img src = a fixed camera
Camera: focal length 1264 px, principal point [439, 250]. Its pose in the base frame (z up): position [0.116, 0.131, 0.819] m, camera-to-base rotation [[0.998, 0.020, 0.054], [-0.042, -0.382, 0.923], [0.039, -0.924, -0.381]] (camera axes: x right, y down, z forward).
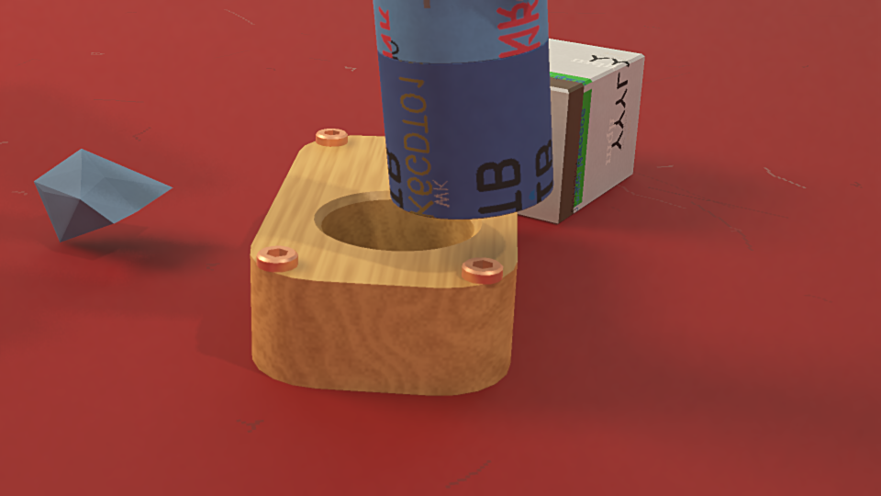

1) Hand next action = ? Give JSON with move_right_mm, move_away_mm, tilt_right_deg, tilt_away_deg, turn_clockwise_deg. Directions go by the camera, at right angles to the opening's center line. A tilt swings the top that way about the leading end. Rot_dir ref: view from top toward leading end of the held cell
{"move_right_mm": -12.0, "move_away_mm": 13.6, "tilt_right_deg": 6, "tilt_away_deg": 1, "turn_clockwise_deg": 0}
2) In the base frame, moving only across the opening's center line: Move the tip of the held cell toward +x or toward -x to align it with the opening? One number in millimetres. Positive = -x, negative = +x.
11.2
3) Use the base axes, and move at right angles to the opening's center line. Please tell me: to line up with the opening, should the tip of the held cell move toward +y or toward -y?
+y
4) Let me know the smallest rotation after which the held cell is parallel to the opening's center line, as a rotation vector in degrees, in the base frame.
[0, 6, 0]
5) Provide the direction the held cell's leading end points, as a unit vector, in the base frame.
[0.11, 0.01, -0.99]
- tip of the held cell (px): [471, 190]
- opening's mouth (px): [398, 219]
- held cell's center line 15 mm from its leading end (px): [466, 99]
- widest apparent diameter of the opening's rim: 153 px
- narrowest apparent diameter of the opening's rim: 55 px
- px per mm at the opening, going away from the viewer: 2.1
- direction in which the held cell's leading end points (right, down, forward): [0.07, 0.92, 0.39]
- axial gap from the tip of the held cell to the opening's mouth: 10.5 mm
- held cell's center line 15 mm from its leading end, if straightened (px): [476, 99]
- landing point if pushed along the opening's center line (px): [468, 252]
